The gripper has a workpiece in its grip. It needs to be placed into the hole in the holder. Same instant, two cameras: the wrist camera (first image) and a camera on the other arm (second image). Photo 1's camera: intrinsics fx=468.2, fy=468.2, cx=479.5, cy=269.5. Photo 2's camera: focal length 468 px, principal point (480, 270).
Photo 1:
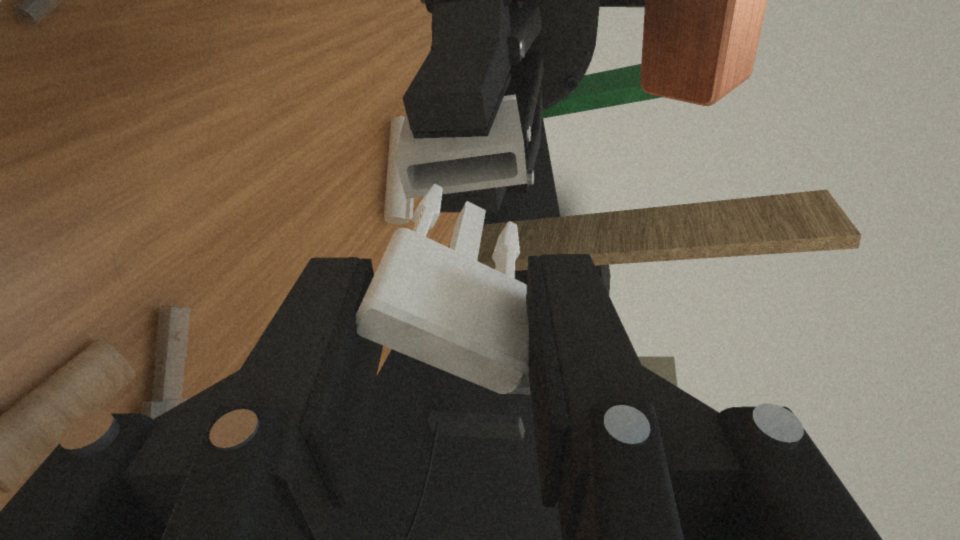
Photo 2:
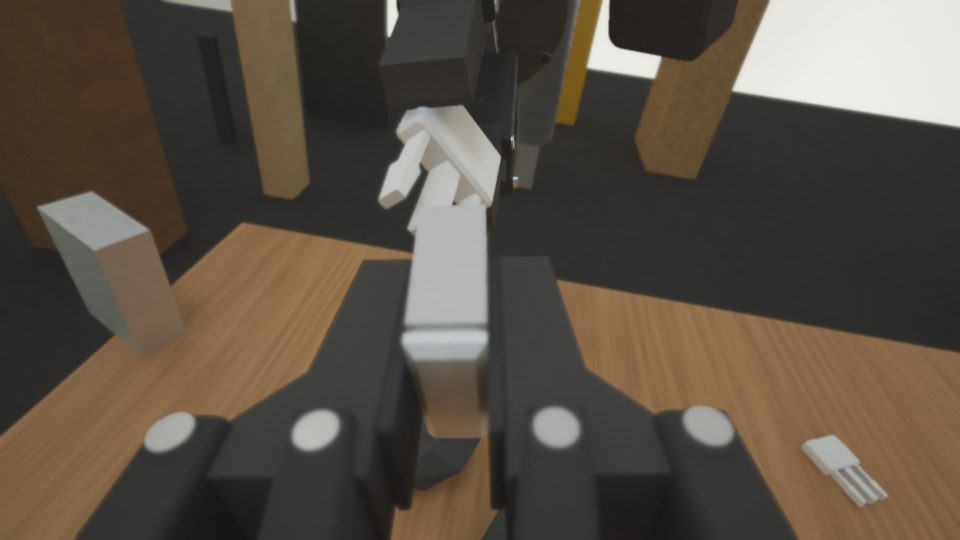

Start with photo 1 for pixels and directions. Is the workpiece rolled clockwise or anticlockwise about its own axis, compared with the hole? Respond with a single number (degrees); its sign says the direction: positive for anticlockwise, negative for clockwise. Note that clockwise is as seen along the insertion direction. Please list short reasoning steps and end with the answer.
Across its tip, its midline runs from (428, 192) to (512, 233)
Matched to the hole, that would run from (426, 216) to (518, 209)
So it's rolled about 35° clockwise
So: -35
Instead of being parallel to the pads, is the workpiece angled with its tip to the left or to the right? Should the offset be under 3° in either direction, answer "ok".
right
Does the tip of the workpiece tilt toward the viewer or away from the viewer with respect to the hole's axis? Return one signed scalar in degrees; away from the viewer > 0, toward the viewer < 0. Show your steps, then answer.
If it were straight, the workpiece would be seen about 36° from end-on
It's seen about 29° from end-on
Its back end leans 36 - 29 = 7° toward the viewer, so its tip points away from the viewer
So: 7
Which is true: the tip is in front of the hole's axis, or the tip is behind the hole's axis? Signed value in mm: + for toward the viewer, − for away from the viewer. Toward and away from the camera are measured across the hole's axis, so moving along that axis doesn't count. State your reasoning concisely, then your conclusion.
Photo 1: tip at (471, 213), hole at (462, 171)
Photo 2: tip at (424, 233), hole at (458, 264)
Let g be the gap along the axis, d the offset away from photo 1's camera, and s the offset to the right in photo 1
s ≈ 2.2 mm
In photo 1 it looks 9.0 mm out along the axis: 0.51 g + 0.86 d - 0.02 s = 9.0
In photo 2 it looks 5.6 mm out along the axis: 0.75 g - 0.17 d + 0.64 s = 5.6
Solving: g = 7.0 mm, d = 6.3 mm
So: -6.3
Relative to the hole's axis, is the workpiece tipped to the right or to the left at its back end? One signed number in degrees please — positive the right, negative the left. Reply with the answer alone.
-6
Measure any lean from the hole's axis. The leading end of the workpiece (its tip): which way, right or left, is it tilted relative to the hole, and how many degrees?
Right, 6°
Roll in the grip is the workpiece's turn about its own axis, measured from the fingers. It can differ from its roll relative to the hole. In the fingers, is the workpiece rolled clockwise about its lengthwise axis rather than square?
yes
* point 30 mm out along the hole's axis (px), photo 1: (459, 260)
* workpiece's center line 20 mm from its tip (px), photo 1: (460, 265)
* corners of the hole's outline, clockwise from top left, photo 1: (405, 165), (515, 151), (518, 177), (412, 190)
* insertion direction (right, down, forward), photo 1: [-0.01, -0.67, 0.74]
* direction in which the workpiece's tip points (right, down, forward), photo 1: [0.09, -0.58, 0.81]
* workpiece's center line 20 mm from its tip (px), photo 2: (444, 175)
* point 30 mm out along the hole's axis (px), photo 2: (462, 163)
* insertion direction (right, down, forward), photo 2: [0.00, 0.76, -0.65]
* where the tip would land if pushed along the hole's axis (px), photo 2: (421, 261)
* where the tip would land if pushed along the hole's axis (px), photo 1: (471, 195)
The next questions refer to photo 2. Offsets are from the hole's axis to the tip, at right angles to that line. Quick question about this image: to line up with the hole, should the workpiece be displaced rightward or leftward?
It should be displaced rightward.
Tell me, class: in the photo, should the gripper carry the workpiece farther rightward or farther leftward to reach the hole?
It should carry it farther rightward.
